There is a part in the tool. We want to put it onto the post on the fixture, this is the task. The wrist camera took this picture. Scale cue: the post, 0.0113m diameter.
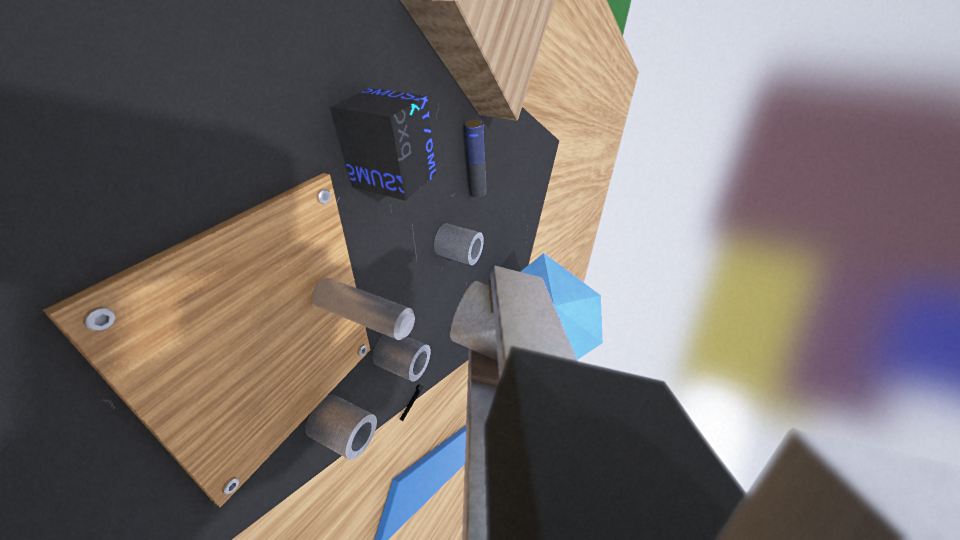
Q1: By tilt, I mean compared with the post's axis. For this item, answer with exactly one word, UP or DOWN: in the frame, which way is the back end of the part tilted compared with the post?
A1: DOWN
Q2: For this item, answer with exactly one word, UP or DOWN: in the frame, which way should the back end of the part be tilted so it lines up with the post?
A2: UP
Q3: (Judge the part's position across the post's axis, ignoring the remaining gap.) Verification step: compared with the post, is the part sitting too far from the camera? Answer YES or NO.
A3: NO
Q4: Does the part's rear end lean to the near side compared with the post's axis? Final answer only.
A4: no
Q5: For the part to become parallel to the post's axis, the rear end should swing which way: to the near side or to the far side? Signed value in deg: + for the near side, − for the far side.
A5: 6.9
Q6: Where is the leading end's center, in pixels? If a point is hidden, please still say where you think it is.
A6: (464, 310)
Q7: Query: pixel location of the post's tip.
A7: (407, 325)
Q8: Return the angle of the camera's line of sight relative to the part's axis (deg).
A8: 75.9 degrees
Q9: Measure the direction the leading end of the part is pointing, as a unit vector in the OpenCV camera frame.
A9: [-0.90, -0.35, 0.25]
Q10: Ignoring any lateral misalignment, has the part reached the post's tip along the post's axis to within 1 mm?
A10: no
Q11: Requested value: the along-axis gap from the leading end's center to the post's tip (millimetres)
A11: 21.2 mm
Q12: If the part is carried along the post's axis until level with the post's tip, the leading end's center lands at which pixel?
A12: (405, 289)
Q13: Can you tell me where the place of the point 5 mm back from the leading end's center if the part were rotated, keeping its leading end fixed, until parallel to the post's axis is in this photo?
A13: (479, 315)
